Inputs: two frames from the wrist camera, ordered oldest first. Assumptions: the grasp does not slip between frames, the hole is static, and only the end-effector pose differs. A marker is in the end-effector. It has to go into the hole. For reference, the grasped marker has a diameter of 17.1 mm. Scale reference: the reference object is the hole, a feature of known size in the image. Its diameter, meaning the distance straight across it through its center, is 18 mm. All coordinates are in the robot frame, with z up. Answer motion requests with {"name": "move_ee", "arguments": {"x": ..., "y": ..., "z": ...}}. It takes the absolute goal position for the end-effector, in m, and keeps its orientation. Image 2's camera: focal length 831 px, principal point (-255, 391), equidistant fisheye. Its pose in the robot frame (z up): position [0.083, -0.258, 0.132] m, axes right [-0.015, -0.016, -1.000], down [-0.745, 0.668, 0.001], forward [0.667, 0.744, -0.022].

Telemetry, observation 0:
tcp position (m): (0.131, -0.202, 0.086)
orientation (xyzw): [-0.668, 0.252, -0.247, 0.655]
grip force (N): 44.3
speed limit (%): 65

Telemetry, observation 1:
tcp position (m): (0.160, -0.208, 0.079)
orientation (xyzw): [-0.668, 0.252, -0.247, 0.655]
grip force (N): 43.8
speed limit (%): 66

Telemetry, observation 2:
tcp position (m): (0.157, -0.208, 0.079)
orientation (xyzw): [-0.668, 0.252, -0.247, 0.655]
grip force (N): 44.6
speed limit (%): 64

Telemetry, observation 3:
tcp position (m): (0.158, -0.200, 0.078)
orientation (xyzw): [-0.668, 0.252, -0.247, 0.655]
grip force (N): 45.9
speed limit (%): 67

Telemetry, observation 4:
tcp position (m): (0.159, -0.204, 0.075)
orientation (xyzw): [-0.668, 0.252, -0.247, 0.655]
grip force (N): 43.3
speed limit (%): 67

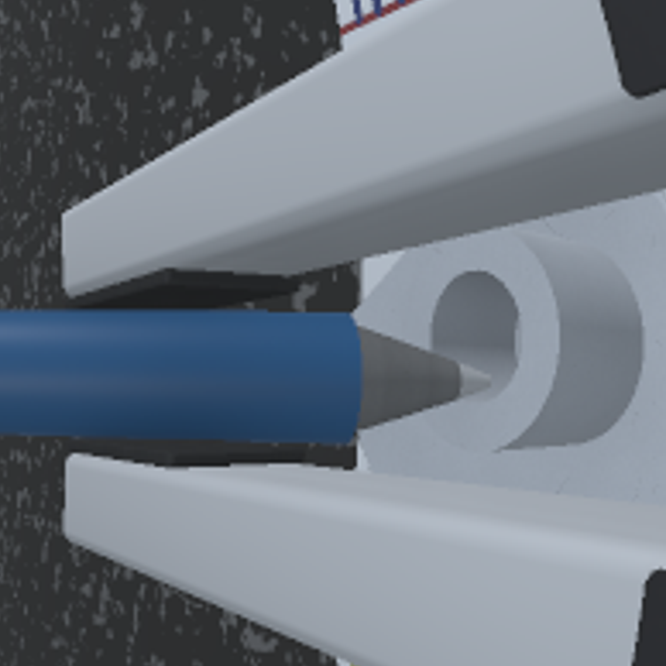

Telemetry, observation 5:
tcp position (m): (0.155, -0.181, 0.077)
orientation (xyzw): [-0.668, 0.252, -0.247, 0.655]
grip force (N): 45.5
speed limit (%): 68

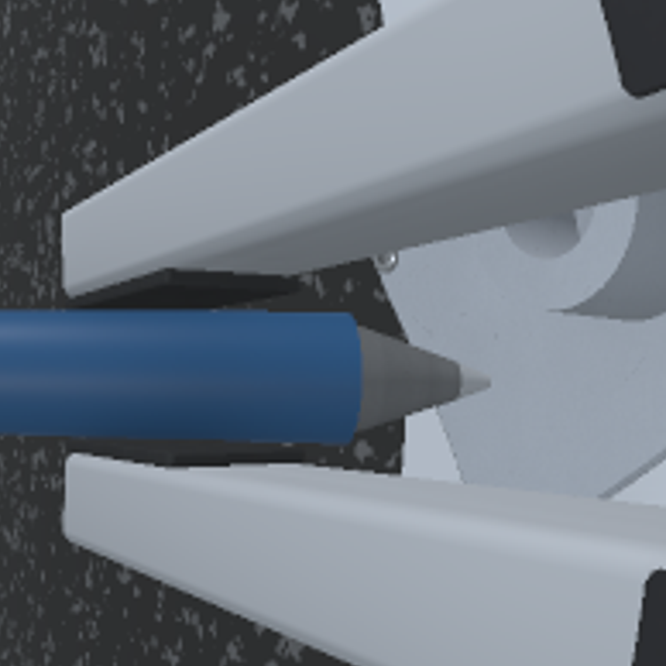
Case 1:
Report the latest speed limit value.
68%
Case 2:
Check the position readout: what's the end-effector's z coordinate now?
0.077 m
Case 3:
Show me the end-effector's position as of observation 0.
(0.131, -0.202, 0.086)
